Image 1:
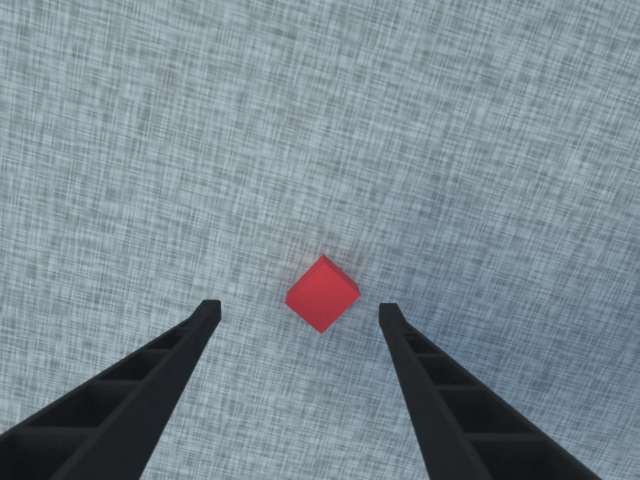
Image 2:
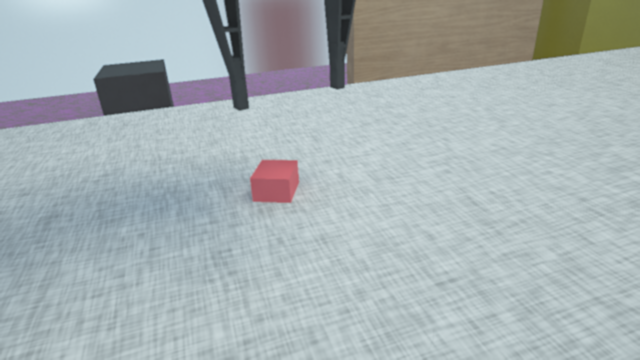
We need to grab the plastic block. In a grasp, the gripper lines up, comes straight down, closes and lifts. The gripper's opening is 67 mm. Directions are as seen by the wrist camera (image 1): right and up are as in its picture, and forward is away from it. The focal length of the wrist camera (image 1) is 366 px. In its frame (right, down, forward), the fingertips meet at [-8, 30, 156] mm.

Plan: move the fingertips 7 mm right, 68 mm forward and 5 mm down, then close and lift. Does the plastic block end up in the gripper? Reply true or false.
true

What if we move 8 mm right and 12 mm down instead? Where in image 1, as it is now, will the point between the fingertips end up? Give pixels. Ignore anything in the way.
[318, 339]

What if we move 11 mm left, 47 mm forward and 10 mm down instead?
[285, 312]

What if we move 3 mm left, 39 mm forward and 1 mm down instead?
[297, 299]
